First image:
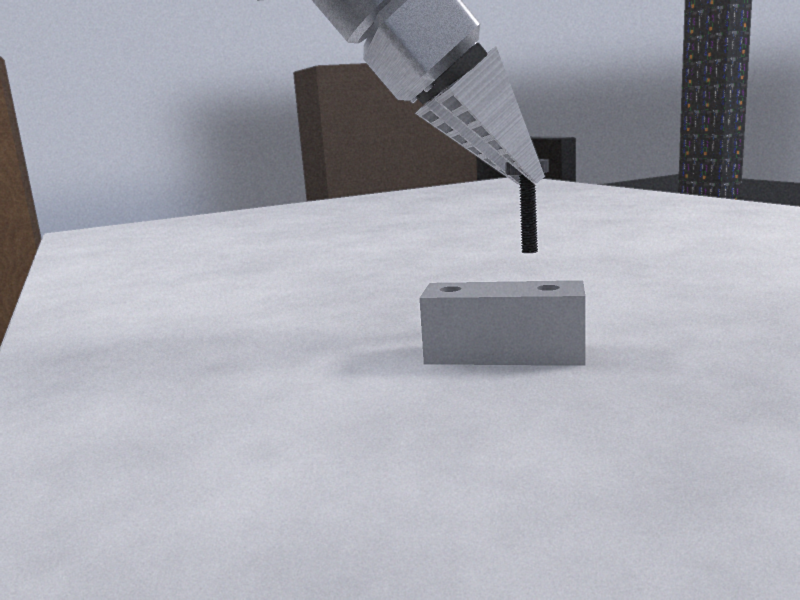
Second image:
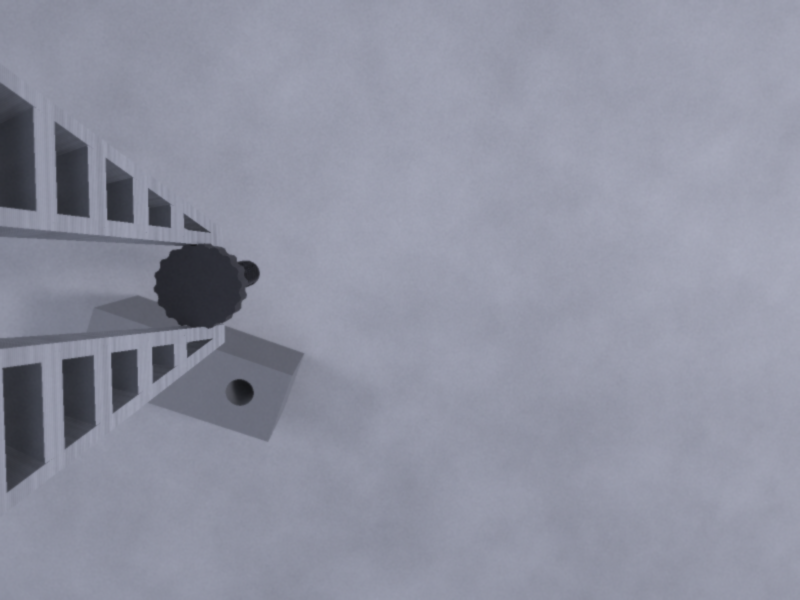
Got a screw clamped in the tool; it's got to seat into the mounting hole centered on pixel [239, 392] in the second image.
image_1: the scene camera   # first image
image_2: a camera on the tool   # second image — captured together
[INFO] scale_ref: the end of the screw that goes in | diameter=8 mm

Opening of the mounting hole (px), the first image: (548, 287)
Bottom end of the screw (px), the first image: (529, 252)
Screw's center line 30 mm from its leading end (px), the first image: (527, 187)
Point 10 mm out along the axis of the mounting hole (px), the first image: (547, 264)
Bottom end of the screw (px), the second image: (247, 273)
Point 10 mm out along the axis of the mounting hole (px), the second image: (231, 403)
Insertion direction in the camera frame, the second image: [-0.06, -0.15, 0.99]
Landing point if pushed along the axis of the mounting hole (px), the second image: (252, 271)
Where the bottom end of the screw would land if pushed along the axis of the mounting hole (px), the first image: (530, 266)
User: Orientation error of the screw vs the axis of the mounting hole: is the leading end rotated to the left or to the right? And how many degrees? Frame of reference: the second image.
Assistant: 0°
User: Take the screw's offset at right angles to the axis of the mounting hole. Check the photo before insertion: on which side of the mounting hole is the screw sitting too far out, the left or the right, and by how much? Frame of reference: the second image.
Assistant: The right, 6.1 mm
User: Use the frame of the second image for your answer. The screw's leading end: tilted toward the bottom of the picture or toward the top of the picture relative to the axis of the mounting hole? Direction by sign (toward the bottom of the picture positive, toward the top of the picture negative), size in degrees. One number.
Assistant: +1
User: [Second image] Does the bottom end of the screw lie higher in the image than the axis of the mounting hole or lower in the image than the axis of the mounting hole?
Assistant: Higher
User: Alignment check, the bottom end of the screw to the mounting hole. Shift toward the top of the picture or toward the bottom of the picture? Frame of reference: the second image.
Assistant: Down
